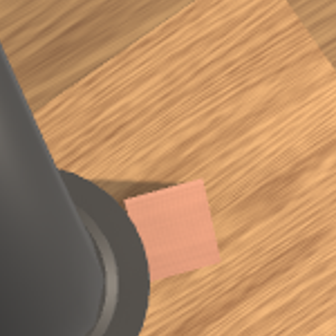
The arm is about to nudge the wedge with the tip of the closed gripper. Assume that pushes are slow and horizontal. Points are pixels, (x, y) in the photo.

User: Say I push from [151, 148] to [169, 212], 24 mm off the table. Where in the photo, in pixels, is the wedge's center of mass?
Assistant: [170, 220]

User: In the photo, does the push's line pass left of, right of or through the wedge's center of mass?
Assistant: Through it

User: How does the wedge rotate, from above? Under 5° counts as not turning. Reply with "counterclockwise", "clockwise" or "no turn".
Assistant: no turn
